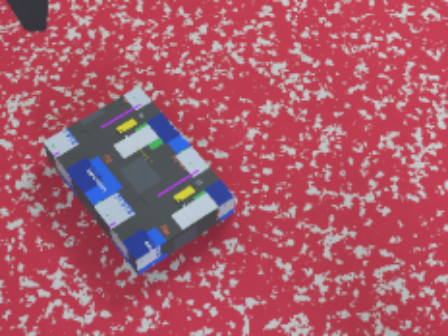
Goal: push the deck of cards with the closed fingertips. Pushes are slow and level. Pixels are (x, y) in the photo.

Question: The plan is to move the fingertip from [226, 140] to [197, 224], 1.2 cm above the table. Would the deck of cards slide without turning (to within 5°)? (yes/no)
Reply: no
